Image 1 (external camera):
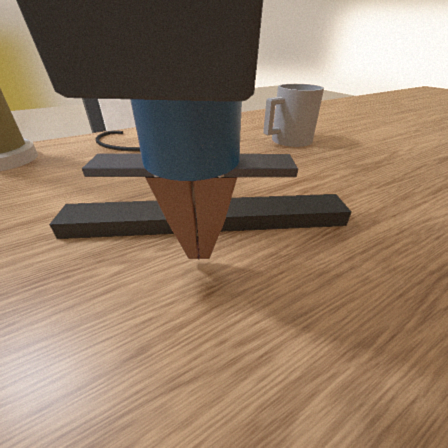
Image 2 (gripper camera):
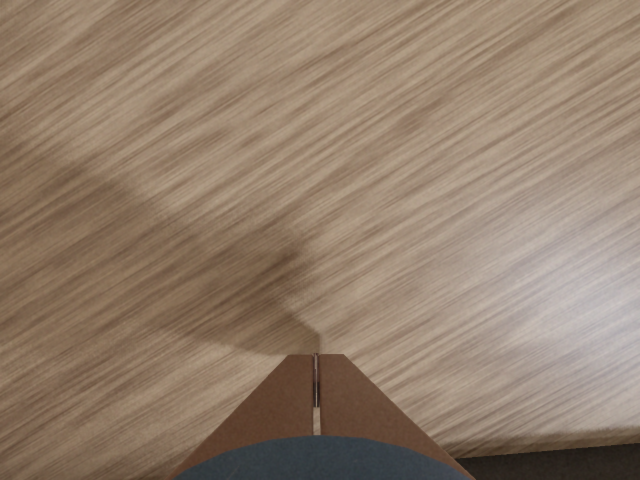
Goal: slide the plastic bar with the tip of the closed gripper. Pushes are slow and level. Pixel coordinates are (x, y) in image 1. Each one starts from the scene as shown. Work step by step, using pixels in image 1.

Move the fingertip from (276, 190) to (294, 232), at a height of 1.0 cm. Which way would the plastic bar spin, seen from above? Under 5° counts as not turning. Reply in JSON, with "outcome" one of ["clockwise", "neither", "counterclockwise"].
Center of mass: (206, 214)
Looking along the push, its line passes 7.9 cm left of the center of mass.
Pushing on the left turns it clockwise.
Answer: {"outcome": "clockwise"}

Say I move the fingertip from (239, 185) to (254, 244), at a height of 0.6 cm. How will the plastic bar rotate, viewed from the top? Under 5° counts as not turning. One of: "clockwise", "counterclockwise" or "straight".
Center of mass: (206, 214)
Looking along the push, its line passes 4.1 cm left of the center of mass.
Pushing on the left turns it clockwise.
Answer: clockwise
